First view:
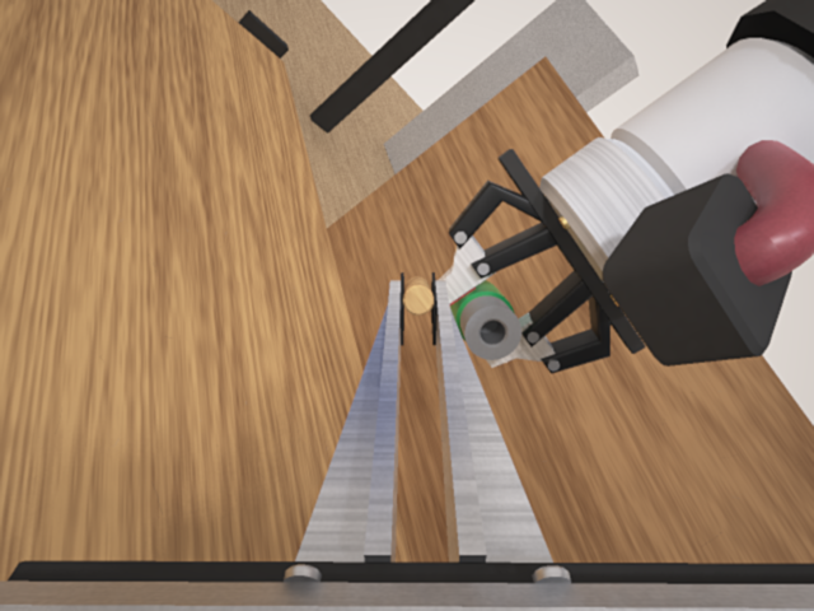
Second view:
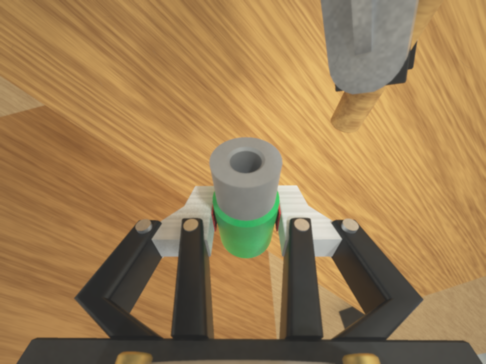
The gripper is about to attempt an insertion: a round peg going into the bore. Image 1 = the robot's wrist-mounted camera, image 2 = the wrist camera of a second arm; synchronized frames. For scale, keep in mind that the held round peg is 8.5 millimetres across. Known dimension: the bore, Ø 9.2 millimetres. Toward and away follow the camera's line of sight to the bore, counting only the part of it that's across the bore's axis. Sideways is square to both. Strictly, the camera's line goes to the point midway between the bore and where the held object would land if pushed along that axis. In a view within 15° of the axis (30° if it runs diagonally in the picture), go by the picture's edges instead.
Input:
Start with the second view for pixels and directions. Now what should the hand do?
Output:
Tilt the round peg's rear end 5.5 deg left, pivoting on its leading end. Move the round peg 24.9 mm left and 20.4 mm towards the camera. Then slide it straight in.
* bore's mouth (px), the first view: [493, 333]
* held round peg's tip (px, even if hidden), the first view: [417, 289]
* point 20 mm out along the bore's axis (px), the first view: [504, 351]
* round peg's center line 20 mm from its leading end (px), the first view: [418, 295]
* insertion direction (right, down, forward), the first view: [0.01, -0.23, 0.97]
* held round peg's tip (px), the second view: [343, 125]
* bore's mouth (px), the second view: [245, 159]
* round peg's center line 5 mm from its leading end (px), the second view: [352, 110]
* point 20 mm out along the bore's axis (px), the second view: [245, 86]
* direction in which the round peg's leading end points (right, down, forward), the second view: [-0.07, 0.60, 0.80]
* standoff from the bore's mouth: 3.0 mm
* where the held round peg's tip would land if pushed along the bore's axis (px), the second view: [340, 133]
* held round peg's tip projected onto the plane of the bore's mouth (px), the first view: [417, 287]

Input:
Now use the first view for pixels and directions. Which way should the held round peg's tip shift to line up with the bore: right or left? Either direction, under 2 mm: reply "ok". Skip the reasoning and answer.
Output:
right

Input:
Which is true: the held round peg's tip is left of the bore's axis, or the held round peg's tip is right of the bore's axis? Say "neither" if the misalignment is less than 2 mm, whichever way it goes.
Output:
left
